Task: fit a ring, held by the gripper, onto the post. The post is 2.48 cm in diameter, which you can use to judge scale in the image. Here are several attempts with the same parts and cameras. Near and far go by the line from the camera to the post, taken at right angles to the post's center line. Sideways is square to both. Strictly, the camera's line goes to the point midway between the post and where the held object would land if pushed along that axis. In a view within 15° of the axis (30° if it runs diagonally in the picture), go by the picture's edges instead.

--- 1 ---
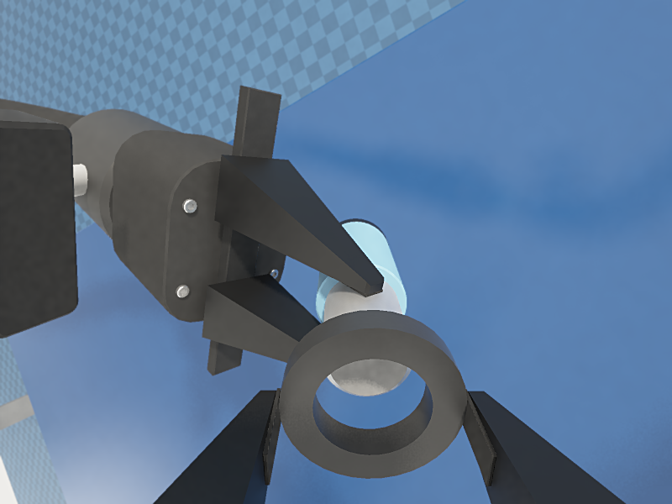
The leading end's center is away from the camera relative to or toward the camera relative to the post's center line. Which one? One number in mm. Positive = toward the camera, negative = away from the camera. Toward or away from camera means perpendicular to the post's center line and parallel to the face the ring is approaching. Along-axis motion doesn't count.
0

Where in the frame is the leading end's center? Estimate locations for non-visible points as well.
[369, 385]

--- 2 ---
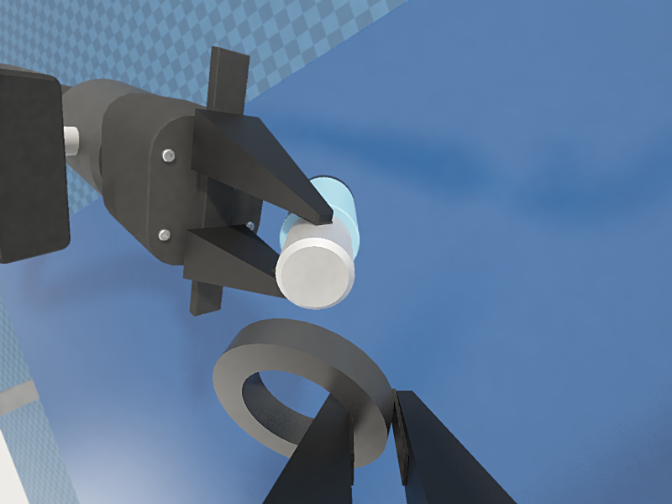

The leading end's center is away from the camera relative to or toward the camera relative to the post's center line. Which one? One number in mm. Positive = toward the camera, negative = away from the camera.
-12

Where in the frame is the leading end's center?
[308, 384]

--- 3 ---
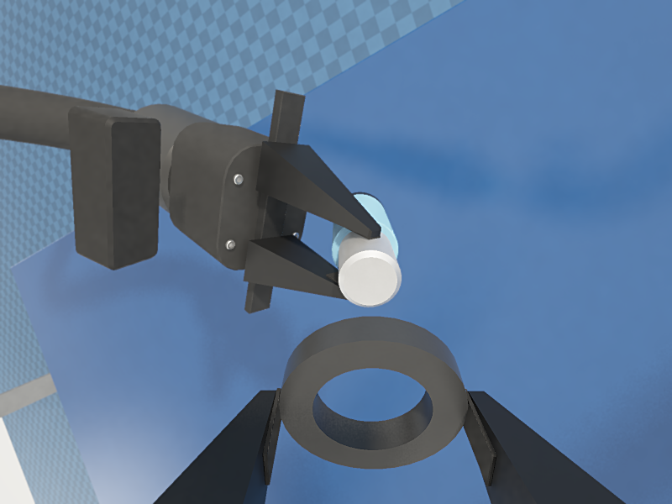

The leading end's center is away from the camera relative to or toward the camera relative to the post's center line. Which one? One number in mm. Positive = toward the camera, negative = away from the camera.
+3

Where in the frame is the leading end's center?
[370, 384]

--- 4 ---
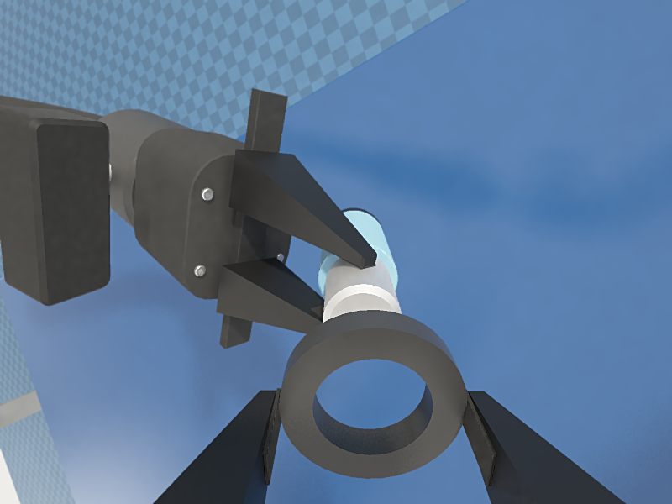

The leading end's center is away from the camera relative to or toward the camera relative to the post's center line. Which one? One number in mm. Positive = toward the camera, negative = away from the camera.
0

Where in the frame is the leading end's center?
[369, 385]

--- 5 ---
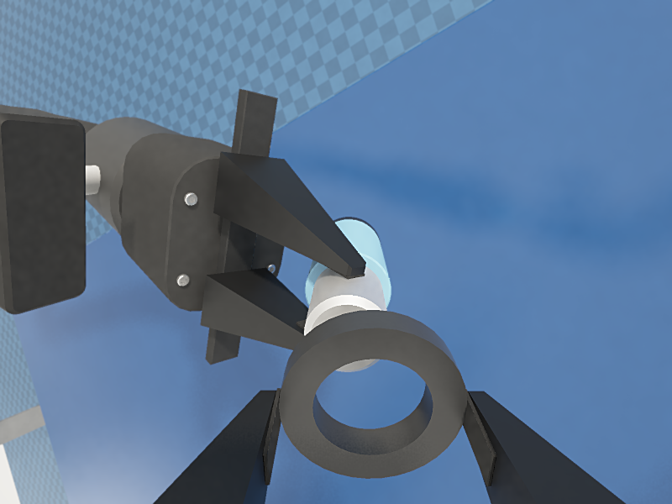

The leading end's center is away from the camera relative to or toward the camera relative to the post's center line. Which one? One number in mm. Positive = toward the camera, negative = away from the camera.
-3

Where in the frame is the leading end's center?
[369, 385]

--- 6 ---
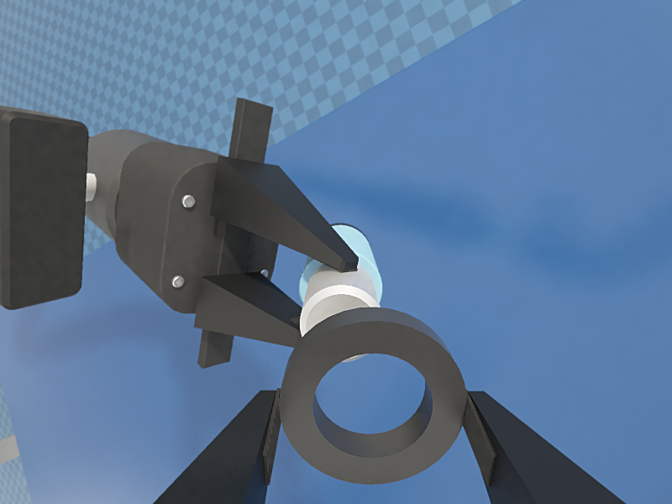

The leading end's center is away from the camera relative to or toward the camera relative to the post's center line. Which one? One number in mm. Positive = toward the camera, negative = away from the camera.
-6

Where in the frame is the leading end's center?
[369, 386]

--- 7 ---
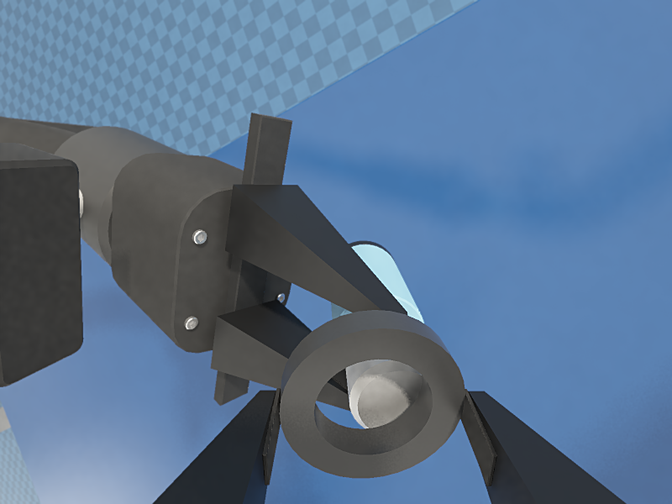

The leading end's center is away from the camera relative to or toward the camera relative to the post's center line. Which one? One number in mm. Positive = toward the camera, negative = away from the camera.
+10

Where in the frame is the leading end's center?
[368, 385]

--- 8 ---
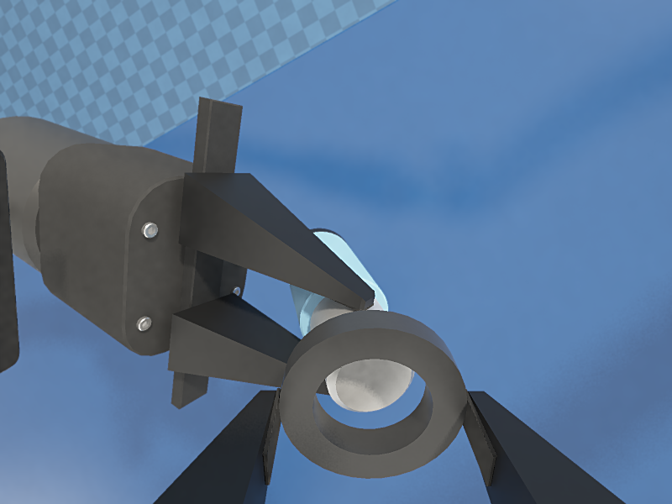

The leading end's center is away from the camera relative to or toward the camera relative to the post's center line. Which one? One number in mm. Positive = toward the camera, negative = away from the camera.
+5

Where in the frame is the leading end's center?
[369, 385]
